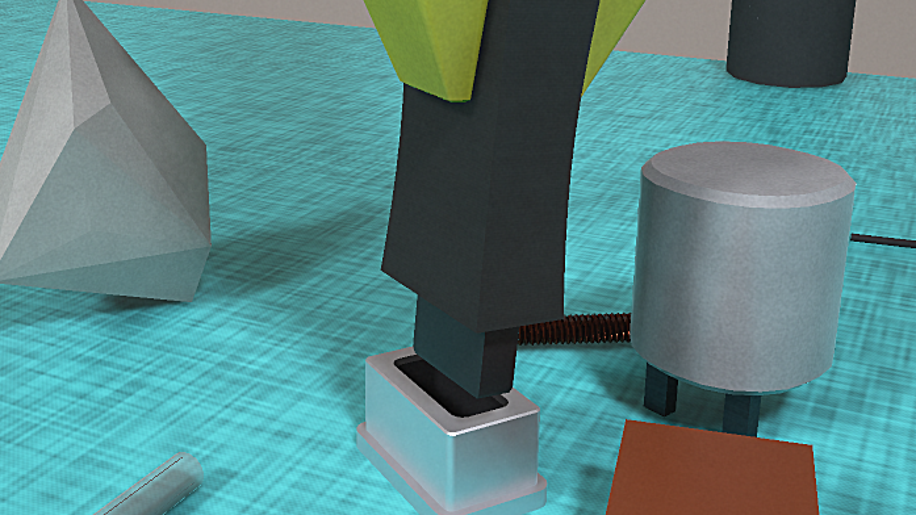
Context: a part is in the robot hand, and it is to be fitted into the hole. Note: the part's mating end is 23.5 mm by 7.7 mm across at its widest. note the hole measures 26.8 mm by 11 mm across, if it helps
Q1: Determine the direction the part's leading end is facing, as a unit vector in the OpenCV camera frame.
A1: [-0.08, 0.96, 0.25]
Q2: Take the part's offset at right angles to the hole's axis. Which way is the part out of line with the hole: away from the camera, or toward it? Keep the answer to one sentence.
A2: It is out of line toward the camera.
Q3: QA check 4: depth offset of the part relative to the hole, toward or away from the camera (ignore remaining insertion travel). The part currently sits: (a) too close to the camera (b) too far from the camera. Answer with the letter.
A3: a
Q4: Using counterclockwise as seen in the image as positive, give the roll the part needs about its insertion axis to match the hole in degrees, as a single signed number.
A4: -2
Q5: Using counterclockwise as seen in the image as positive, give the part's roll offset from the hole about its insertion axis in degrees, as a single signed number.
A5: 2
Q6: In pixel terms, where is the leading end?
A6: [460, 371]
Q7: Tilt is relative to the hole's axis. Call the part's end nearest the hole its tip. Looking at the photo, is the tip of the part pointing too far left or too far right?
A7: It's pointing too far left.
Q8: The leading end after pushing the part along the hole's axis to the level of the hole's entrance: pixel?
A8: [459, 413]
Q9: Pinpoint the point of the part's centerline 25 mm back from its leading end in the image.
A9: [472, 248]
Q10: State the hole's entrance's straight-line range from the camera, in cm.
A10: 23.8 cm
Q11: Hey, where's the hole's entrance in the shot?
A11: [448, 381]
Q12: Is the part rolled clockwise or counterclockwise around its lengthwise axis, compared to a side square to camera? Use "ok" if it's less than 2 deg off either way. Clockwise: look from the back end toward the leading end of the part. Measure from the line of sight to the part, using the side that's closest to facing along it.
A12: Counterclockwise
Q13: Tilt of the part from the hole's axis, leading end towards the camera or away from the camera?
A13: Towards
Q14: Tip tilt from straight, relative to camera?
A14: 3° toward the camera.
